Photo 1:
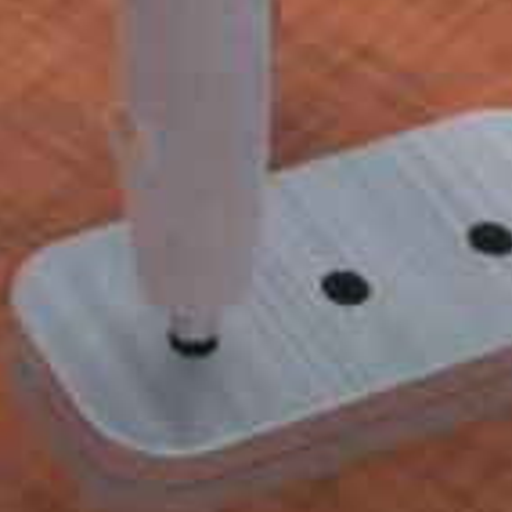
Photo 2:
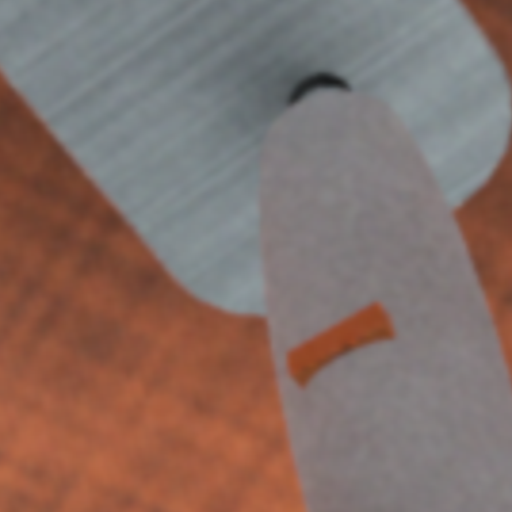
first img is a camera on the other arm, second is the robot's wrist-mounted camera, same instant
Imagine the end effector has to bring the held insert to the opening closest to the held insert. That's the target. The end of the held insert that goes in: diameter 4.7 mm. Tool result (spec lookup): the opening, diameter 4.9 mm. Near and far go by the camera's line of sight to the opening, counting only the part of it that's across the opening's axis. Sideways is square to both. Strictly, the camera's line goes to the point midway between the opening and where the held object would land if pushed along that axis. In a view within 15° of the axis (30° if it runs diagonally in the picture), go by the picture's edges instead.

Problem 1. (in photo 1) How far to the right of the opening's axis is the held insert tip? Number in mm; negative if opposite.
0
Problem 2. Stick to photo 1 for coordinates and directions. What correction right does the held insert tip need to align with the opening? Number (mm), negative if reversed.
0
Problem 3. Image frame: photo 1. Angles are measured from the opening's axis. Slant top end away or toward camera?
toward
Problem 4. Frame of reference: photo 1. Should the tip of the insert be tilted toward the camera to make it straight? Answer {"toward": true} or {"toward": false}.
{"toward": false}
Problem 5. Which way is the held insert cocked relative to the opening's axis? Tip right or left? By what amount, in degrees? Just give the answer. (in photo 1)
Right, 10°
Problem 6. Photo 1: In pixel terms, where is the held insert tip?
(195, 326)
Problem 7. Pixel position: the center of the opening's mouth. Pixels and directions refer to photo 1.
(193, 338)
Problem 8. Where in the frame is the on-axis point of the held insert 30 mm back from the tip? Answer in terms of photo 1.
(192, 44)
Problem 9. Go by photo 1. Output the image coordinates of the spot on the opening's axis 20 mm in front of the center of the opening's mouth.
(228, 175)
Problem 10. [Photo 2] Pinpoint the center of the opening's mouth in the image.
(321, 104)
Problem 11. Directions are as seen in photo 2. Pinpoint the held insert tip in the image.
(325, 112)
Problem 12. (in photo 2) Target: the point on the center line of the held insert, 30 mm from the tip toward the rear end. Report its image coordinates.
(394, 390)
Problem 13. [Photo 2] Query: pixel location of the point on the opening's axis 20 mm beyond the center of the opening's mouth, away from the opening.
(391, 224)
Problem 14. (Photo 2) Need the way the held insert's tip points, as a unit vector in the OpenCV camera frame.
[0.00, -0.55, 0.84]
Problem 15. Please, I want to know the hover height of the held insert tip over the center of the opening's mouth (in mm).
2 mm
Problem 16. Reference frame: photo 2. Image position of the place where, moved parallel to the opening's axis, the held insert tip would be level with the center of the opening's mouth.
(320, 104)
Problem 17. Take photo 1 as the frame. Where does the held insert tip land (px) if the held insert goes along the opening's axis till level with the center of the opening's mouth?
(192, 338)
